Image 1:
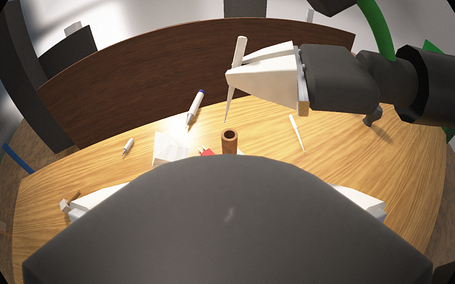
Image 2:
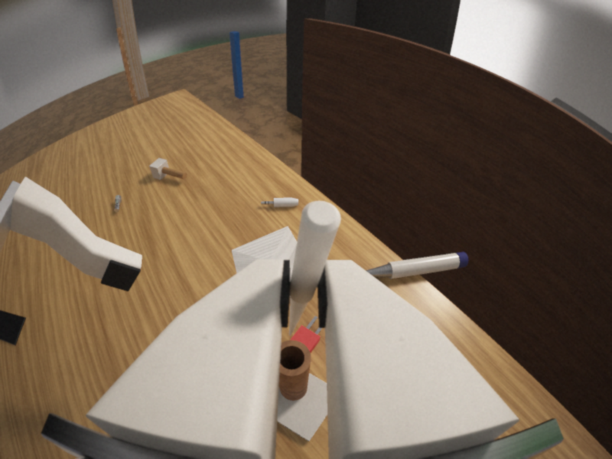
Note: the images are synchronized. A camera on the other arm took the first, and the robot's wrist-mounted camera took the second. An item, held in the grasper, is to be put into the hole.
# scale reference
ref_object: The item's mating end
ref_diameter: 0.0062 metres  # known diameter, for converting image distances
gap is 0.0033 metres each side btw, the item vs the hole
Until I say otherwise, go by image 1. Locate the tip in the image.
[224, 122]

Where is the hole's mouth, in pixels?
[229, 134]

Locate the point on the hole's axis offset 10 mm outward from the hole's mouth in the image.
[229, 128]

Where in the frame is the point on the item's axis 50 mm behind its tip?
[233, 81]

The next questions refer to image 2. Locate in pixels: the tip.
[290, 334]

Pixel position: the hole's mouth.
[291, 357]

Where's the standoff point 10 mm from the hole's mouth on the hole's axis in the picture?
[291, 350]

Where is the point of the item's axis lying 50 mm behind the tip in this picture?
[300, 295]

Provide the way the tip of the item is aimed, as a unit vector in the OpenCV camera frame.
[-0.11, 0.56, 0.82]

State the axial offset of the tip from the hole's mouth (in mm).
17.8 mm

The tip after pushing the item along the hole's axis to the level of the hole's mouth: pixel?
[291, 348]

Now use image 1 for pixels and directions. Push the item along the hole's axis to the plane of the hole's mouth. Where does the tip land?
[224, 133]

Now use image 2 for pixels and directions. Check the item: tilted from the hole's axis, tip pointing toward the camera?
No

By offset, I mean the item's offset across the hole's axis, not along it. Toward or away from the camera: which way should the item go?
Toward the camera

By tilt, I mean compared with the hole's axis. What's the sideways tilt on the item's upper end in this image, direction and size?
Right, 4°

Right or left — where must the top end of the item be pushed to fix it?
It must be pushed to the left.

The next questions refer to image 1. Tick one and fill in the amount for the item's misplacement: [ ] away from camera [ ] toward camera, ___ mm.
Away from camera, 1.1 mm

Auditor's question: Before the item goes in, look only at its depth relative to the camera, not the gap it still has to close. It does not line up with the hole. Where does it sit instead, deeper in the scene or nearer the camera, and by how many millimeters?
Deeper in the scene, 1.1 mm
